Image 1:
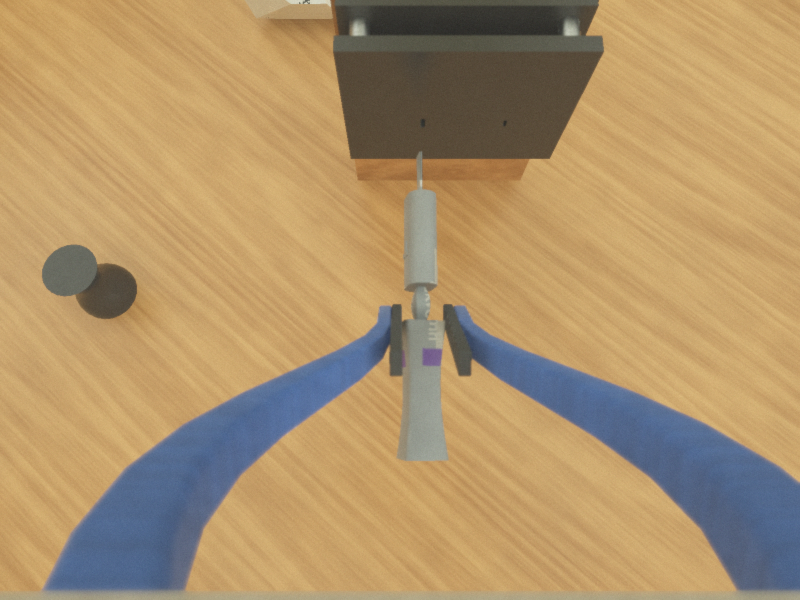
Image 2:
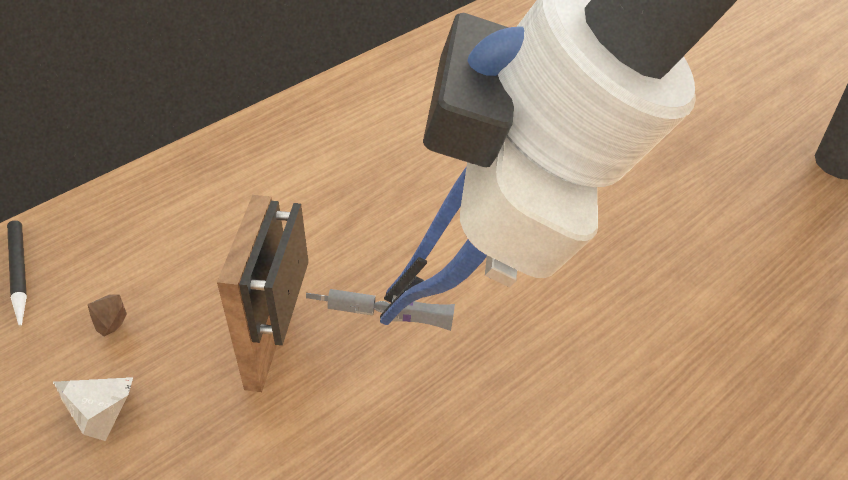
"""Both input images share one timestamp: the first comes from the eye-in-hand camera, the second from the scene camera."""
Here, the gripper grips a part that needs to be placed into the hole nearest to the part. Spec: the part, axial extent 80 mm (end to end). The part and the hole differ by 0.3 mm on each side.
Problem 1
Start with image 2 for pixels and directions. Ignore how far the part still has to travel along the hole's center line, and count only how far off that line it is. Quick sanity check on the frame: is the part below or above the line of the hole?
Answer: Below
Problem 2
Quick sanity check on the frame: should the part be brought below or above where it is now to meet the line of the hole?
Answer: Above
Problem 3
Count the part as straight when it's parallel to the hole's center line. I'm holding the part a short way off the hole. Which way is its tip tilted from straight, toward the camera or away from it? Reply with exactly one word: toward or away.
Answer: toward
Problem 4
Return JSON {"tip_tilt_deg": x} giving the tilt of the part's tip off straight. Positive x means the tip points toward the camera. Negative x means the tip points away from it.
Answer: {"tip_tilt_deg": 3}
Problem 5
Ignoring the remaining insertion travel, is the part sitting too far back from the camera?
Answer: No.
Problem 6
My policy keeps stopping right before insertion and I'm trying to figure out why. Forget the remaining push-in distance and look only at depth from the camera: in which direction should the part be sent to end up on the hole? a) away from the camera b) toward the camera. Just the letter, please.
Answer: a
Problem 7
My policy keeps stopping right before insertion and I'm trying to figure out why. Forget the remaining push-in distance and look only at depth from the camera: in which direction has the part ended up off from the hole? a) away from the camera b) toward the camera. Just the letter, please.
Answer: b
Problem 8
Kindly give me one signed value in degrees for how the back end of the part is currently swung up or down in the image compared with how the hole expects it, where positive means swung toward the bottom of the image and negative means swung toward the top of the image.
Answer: +2°
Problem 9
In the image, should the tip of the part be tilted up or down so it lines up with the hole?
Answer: down
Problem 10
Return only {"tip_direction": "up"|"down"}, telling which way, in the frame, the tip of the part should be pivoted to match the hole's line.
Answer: {"tip_direction": "down"}
